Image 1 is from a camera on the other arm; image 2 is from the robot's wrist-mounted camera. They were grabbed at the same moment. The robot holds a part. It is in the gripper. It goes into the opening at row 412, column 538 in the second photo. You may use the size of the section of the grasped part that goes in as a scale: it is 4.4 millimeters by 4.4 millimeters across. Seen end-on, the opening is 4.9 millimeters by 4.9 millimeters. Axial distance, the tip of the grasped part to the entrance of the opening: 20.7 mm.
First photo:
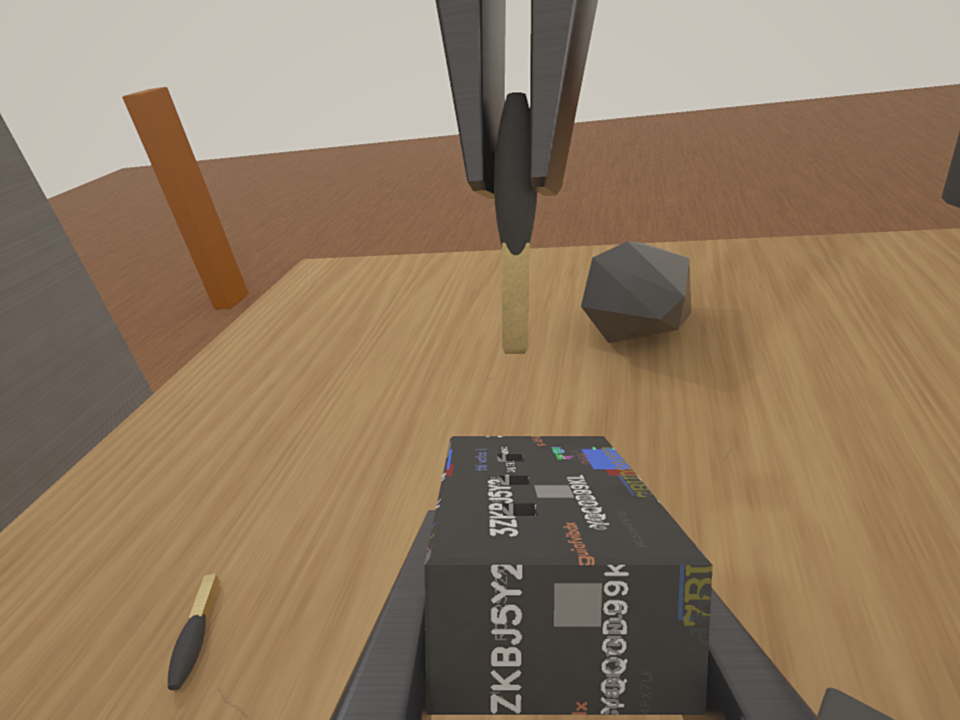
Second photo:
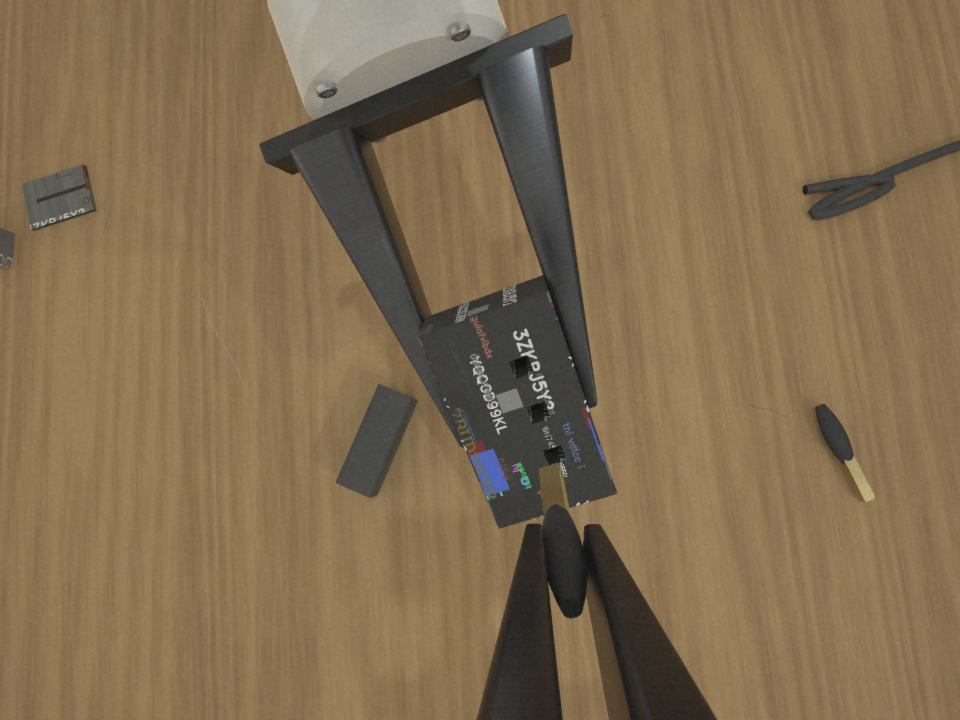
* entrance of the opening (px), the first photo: [514, 479]
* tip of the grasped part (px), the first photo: [514, 352]
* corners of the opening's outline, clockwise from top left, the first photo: [499, 475], [527, 475], [530, 484], [500, 484]
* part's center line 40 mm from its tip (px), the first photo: [516, 109]
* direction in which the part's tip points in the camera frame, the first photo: [0.00, 0.99, 0.12]
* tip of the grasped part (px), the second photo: [550, 471]
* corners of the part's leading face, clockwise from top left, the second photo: [541, 467], [555, 463], [560, 475], [546, 480]
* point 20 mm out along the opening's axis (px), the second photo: [543, 449]
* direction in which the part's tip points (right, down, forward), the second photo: [0.04, -0.33, 0.94]
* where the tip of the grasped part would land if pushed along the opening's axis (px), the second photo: [544, 431]
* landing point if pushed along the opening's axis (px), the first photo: [513, 469]
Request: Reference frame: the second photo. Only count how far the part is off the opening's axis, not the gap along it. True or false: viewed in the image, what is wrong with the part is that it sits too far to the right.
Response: True
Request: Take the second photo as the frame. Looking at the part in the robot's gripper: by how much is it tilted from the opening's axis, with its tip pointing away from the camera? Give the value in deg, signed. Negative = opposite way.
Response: 0
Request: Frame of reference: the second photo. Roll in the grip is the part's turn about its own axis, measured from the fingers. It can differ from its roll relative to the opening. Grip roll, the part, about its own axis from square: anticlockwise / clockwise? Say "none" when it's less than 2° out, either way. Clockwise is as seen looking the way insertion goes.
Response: anticlockwise
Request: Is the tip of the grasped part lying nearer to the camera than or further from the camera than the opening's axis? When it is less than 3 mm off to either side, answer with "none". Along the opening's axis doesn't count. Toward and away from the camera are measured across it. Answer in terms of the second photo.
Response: further
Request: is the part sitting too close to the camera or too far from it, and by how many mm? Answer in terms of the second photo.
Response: too far from the camera, 5.3 mm
